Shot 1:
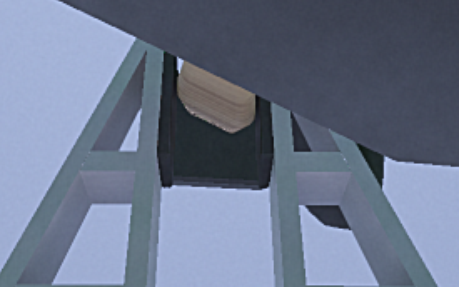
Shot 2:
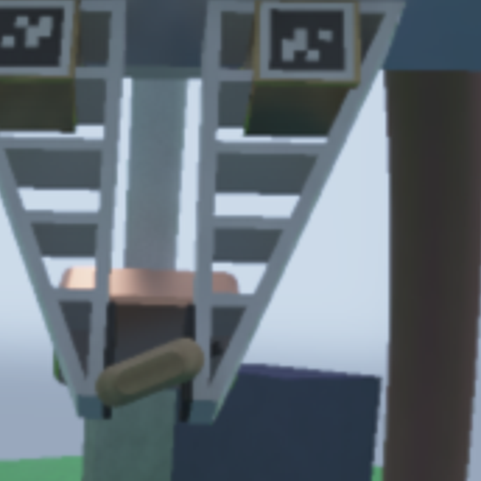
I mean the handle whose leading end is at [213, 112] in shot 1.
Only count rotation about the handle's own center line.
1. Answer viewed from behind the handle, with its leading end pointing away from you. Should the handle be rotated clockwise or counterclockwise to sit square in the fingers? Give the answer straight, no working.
counterclockwise

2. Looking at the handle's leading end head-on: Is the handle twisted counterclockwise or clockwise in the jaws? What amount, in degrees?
counterclockwise, 24 degrees

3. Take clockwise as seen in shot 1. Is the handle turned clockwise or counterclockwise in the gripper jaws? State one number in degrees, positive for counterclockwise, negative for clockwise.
-24
